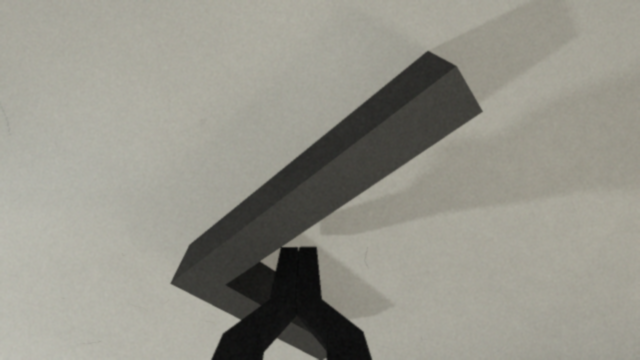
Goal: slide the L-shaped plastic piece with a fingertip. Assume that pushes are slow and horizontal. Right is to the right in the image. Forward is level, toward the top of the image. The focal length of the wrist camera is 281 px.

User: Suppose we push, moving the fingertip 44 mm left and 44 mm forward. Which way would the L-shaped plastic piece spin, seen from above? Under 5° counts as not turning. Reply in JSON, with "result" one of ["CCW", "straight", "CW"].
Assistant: {"result": "straight"}

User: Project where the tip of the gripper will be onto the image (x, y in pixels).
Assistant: (196, 190)

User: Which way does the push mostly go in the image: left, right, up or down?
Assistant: left

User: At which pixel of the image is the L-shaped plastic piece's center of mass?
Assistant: (289, 247)

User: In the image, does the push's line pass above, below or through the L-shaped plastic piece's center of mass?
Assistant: Through it

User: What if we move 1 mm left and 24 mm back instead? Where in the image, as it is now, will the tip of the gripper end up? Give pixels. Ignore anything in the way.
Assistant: (299, 283)

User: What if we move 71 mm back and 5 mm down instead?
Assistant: (303, 319)

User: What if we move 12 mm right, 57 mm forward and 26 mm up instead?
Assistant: (323, 203)
